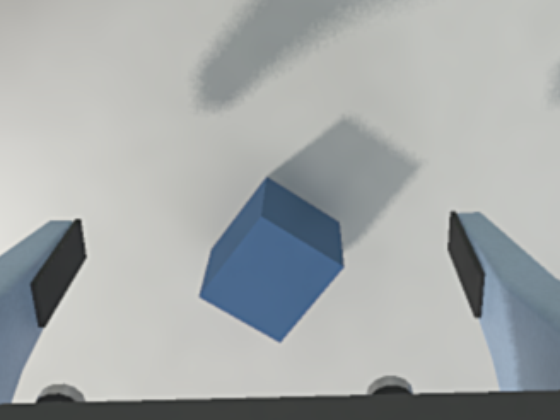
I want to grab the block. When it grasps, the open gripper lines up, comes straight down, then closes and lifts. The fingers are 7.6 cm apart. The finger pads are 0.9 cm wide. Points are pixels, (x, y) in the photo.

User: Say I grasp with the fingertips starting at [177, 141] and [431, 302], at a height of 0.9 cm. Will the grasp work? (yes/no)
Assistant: yes
